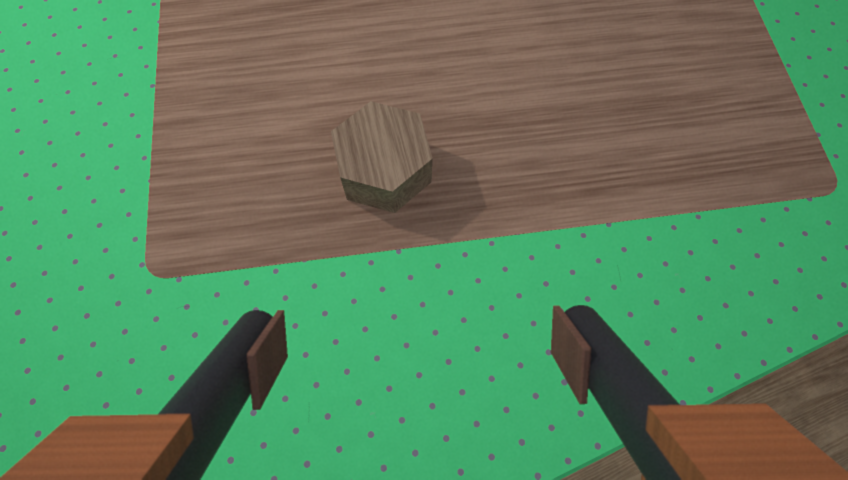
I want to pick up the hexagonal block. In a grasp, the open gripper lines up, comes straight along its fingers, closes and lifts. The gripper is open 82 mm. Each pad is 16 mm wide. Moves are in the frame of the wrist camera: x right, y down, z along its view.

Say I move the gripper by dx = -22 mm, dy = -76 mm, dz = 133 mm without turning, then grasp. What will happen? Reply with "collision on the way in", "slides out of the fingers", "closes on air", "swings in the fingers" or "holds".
holds

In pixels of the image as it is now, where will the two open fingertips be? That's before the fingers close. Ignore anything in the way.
(309, 155) and (455, 153)

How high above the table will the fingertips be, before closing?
19 mm
